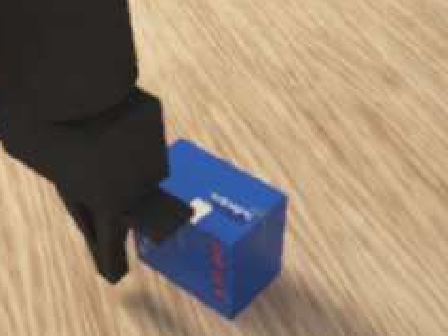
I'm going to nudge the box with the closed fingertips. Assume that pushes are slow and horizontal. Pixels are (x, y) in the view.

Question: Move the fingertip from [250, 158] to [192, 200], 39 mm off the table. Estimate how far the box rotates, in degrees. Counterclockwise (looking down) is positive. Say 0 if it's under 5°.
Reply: 16
